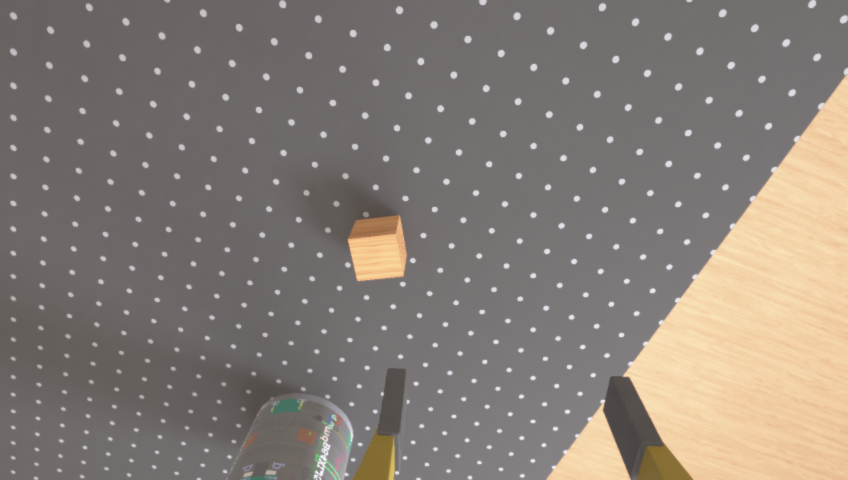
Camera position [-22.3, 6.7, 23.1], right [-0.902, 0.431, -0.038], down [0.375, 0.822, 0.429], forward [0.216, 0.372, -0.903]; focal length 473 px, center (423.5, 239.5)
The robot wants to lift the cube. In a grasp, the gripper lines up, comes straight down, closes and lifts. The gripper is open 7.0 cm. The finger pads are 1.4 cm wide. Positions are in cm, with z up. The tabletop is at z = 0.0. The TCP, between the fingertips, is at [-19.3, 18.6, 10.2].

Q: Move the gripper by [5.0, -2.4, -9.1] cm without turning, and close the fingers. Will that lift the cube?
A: Yes

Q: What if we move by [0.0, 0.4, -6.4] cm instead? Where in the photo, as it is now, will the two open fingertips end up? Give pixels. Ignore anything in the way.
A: [420, 298] and [567, 303]
